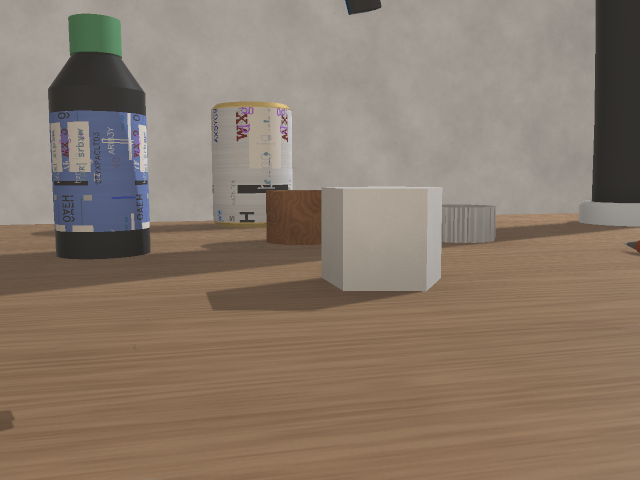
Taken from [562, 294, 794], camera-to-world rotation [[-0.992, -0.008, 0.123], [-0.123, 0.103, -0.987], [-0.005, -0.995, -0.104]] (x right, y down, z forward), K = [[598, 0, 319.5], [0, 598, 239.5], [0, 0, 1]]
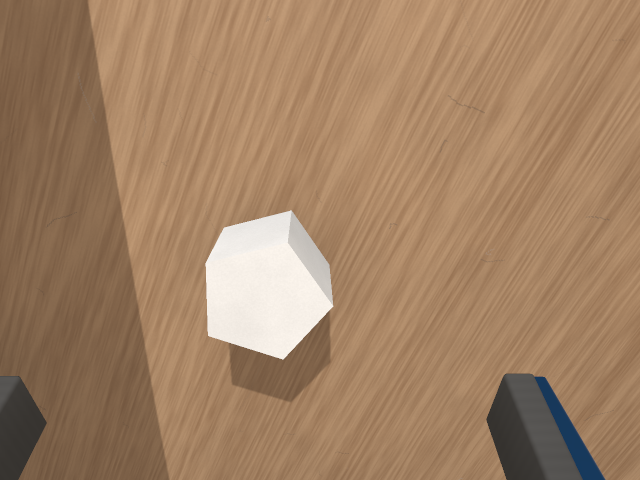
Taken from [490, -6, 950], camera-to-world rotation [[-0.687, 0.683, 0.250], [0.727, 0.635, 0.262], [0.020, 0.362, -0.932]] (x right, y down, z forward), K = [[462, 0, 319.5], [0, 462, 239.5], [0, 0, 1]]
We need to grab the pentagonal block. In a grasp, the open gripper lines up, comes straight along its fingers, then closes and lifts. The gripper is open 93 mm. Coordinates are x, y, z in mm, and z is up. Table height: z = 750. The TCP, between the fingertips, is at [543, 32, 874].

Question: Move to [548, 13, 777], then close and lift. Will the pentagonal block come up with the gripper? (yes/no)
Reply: no

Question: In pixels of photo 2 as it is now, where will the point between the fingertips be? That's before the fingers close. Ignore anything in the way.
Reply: [243, 210]

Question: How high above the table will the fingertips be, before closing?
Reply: 27 mm

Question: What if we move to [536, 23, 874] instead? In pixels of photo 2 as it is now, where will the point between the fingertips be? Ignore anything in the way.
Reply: [257, 354]

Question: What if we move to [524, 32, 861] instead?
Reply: [327, 308]

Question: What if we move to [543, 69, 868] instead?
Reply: [390, 469]
